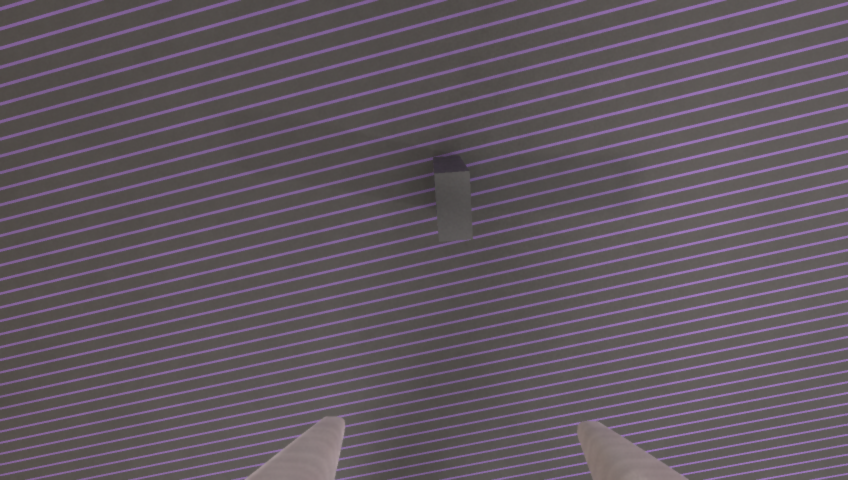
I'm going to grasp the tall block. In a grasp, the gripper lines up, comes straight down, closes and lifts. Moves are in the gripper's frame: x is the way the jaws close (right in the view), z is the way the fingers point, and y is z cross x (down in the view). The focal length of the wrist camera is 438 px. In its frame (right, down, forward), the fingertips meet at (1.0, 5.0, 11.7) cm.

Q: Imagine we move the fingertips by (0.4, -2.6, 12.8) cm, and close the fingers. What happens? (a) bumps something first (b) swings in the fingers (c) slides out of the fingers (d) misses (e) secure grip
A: e

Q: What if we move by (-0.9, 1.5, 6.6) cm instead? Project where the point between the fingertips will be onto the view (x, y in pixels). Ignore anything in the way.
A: (427, 348)

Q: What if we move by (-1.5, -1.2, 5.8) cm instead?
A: (412, 295)
